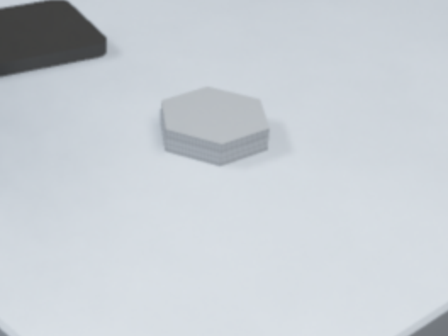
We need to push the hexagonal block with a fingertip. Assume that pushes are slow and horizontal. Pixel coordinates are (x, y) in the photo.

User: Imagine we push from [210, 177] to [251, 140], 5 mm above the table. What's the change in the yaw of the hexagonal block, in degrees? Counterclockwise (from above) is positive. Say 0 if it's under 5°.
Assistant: 44
